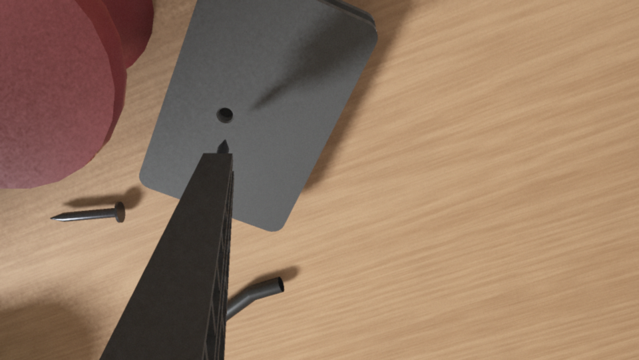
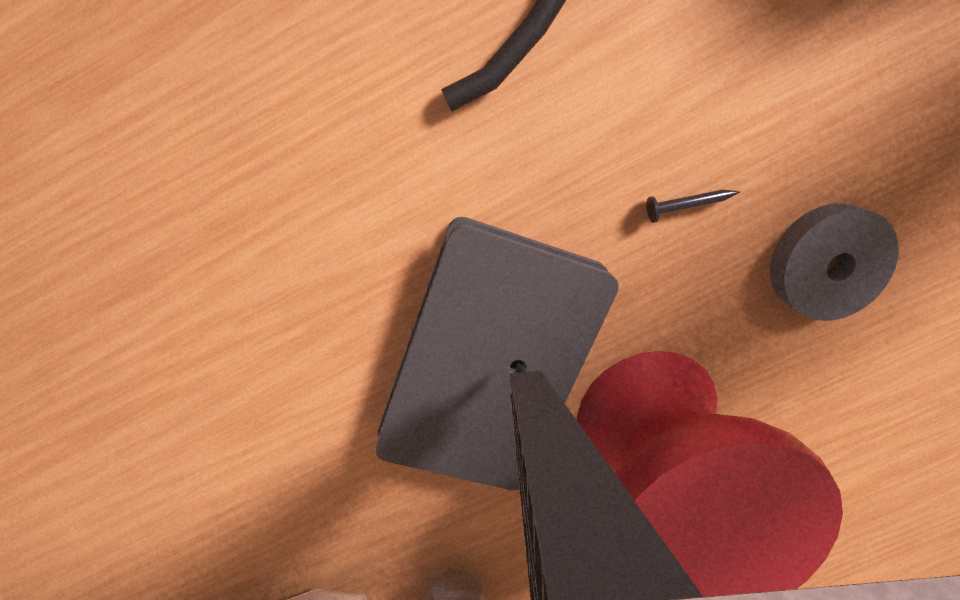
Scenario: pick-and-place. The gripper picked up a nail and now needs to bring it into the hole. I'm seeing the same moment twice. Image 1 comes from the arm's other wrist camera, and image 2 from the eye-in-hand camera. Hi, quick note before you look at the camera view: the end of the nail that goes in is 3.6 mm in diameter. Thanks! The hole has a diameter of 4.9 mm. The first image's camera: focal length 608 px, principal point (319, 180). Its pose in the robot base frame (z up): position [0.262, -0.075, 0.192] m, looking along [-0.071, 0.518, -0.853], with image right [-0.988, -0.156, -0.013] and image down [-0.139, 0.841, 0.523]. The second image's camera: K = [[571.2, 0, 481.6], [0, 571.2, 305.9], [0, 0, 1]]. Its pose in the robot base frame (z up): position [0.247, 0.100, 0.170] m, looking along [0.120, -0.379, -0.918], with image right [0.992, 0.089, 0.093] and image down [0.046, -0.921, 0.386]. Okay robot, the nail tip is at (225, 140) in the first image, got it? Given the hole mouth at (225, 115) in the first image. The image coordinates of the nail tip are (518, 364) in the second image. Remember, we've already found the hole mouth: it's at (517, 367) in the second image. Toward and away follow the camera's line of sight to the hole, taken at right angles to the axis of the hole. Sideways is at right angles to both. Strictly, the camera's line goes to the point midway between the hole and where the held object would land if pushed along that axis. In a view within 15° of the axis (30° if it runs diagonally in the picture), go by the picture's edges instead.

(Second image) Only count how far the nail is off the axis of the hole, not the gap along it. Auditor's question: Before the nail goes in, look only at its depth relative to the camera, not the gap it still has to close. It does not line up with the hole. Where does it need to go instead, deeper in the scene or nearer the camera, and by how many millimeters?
Deeper in the scene, 5.3 mm
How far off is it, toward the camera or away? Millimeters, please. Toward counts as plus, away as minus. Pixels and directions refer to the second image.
+5.3 mm
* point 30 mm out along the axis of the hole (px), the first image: (210, 160)
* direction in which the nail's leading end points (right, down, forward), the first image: [-0.02, -0.58, 0.82]
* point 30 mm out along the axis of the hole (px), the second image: (534, 422)
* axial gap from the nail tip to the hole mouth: 7.2 mm
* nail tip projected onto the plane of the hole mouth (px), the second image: (515, 353)
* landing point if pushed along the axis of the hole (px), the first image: (228, 129)
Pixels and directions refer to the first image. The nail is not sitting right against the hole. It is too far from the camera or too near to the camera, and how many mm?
Too far from the camera, by 4.8 mm.
